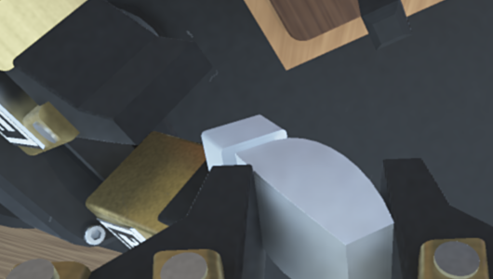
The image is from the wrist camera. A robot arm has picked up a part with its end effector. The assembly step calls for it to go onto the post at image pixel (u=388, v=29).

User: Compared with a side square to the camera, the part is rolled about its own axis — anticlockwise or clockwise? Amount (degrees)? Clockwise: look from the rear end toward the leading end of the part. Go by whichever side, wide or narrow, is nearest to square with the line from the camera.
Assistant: 35.6° clockwise
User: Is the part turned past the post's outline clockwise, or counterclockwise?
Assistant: clockwise
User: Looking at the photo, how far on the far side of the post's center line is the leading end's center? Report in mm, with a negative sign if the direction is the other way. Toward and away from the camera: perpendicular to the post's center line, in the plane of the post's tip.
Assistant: 14.5
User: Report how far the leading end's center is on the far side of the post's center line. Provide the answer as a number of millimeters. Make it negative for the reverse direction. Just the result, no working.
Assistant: 14.5
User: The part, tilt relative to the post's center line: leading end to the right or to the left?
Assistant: Left
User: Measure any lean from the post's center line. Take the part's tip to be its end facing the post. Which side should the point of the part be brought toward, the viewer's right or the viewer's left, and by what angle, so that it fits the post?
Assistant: The viewer's right, 30.4°
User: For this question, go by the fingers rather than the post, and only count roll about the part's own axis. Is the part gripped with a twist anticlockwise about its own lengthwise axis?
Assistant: Yes
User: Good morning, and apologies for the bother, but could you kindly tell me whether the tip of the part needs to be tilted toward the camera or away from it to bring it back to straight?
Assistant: Toward
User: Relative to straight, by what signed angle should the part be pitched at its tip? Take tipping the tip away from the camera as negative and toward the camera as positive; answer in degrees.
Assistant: +15.1°
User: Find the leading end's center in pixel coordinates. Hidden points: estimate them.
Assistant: (237, 152)
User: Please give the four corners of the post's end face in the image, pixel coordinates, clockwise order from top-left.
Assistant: (372, 24), (395, 14), (403, 34), (381, 44)
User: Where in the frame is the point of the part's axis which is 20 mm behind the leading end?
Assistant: (292, 197)
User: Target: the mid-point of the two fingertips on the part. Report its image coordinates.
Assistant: (319, 211)
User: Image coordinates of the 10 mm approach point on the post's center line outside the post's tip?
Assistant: (395, 56)
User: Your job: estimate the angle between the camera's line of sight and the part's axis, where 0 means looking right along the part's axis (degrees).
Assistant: 31.0
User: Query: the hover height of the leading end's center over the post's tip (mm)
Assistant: 16.4
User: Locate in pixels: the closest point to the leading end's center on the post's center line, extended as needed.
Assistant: (400, 76)
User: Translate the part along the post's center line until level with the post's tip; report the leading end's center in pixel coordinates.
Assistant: (245, 100)
